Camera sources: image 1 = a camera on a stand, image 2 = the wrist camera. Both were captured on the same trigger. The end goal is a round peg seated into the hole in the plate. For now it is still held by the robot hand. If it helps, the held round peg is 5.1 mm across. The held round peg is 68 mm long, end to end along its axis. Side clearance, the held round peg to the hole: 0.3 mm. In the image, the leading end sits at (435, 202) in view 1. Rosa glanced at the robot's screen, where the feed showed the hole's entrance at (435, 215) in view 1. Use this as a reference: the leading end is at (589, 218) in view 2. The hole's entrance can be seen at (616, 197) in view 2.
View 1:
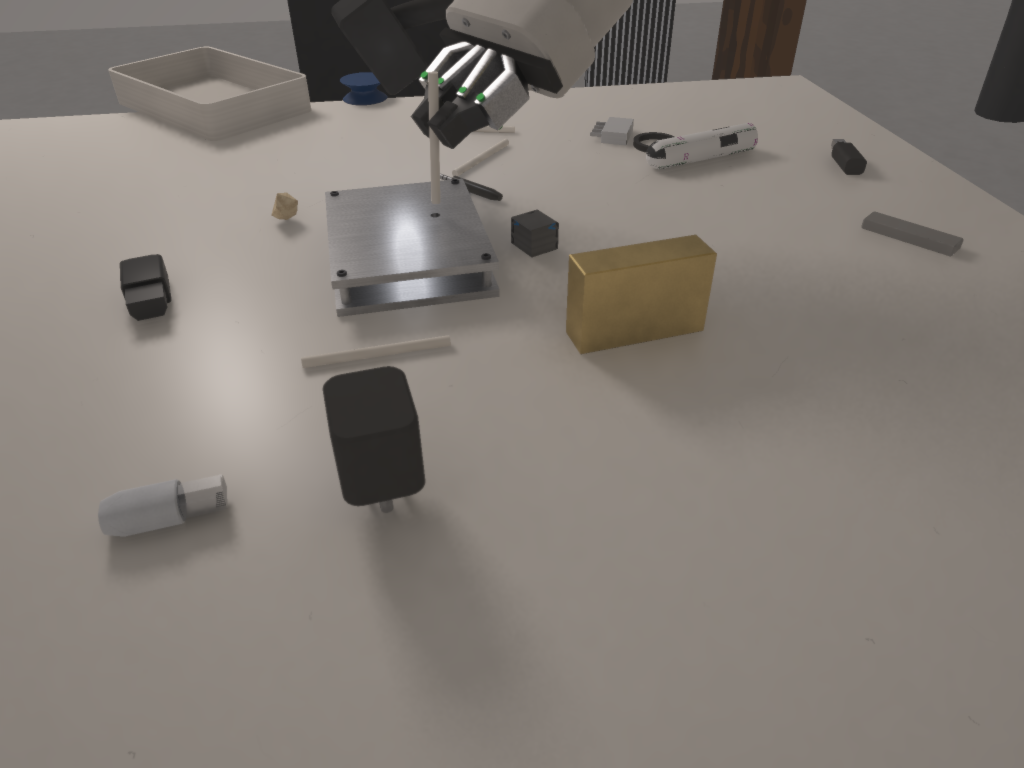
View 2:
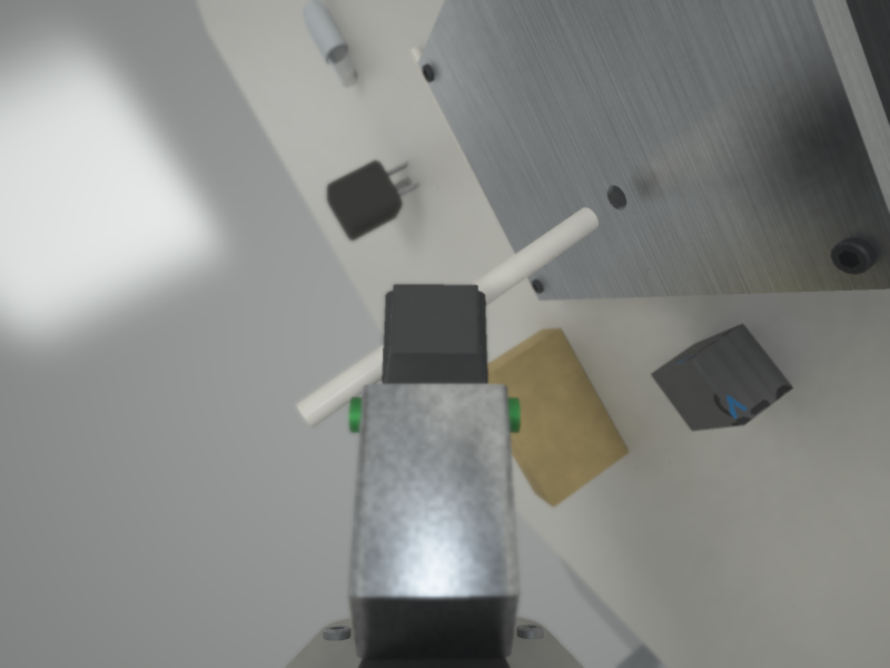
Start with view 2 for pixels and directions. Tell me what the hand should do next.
Swing the round peg's tail end 3.6° up in the image and 2.2° away from the camera, pivoting on its leading end. Move the round peg 1 mm up in the image. Then guide it straight in.
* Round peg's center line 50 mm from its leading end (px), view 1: (433, 110)
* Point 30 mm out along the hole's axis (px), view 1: (431, 163)
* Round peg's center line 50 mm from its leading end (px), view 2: (391, 356)
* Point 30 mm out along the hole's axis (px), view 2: (499, 267)
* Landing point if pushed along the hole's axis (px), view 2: (617, 201)
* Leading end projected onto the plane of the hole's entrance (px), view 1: (436, 215)
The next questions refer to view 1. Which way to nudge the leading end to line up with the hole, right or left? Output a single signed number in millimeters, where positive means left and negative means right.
1
